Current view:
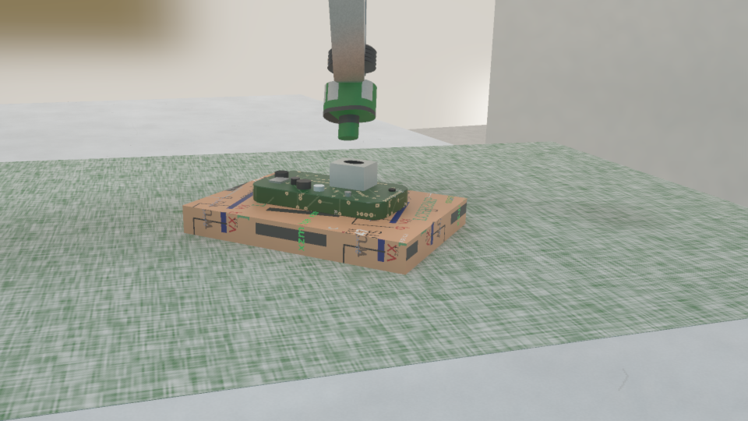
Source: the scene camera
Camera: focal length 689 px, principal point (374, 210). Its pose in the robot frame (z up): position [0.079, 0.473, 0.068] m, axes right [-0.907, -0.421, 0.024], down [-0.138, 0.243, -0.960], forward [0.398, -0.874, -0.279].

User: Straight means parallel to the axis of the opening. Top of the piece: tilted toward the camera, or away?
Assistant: Away
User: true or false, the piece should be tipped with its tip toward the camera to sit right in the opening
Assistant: false
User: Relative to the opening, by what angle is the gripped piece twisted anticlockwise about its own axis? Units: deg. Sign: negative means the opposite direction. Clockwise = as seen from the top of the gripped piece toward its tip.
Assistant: 2
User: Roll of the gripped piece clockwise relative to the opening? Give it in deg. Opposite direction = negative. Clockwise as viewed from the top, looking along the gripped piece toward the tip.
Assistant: -2
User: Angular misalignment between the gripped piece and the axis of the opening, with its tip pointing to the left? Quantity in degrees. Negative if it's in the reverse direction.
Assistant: 2
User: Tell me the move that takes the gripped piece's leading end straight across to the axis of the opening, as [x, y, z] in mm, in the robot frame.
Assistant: [0.5, -8.2, 0.0]
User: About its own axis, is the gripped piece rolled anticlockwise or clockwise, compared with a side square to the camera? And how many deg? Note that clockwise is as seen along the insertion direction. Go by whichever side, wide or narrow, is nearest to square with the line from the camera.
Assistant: 25° clockwise
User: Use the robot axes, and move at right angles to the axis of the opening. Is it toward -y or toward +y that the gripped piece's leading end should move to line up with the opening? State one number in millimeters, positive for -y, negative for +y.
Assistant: 8
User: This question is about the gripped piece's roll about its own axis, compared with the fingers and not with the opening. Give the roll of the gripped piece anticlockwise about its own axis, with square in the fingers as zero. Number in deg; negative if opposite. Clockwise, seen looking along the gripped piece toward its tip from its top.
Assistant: -23
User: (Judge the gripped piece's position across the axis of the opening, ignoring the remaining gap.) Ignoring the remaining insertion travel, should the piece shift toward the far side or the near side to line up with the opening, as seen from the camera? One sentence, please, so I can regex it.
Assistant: It should shift toward the far side.
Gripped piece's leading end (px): (348, 138)
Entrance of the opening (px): (353, 162)
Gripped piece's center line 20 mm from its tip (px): (350, 101)
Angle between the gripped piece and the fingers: 28°
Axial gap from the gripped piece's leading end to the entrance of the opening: 14 mm
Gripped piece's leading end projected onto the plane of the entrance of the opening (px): (347, 165)
